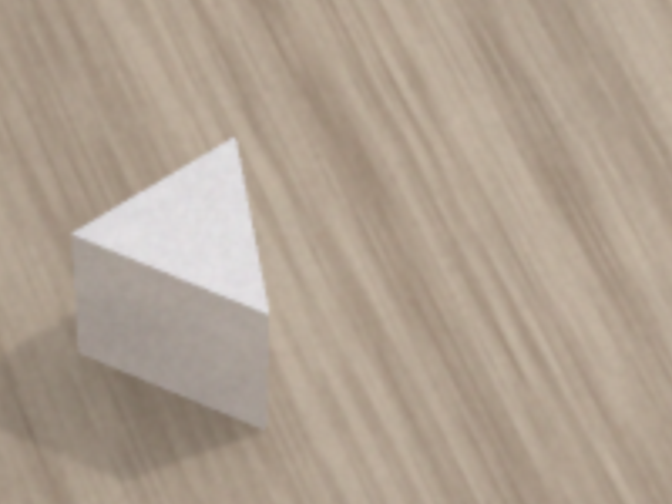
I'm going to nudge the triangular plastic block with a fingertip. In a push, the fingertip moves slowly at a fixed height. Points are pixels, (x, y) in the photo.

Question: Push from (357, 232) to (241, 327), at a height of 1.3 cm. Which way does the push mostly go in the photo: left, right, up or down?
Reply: left

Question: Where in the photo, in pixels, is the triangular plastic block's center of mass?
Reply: (192, 288)

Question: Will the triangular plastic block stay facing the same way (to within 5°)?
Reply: No
